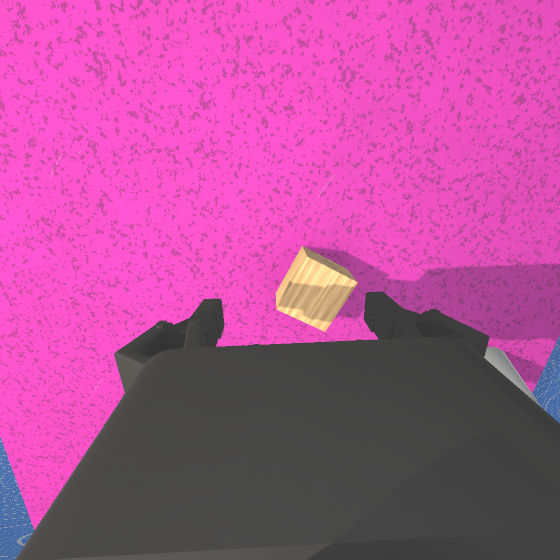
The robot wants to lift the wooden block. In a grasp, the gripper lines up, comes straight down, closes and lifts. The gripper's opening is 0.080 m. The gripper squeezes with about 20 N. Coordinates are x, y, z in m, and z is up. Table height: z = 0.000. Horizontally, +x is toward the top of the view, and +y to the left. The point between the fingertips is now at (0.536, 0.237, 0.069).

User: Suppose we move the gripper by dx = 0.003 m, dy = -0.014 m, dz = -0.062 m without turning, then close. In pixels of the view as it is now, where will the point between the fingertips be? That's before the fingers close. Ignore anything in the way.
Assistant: (306, 269)

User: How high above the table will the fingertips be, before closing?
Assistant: 0.008 m

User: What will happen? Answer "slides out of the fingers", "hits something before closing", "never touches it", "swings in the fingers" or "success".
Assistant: success

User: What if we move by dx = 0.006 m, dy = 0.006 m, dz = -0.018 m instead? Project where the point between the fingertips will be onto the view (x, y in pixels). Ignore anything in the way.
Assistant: (283, 288)

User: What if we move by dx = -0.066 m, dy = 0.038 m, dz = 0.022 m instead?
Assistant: (227, 432)

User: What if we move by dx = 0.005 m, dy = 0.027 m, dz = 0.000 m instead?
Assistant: (246, 301)

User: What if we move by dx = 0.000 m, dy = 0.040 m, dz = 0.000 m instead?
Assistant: (222, 310)

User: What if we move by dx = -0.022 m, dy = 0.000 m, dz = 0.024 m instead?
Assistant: (296, 369)

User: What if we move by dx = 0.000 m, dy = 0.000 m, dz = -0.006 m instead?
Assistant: (293, 304)

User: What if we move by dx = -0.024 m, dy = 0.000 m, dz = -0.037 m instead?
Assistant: (289, 316)
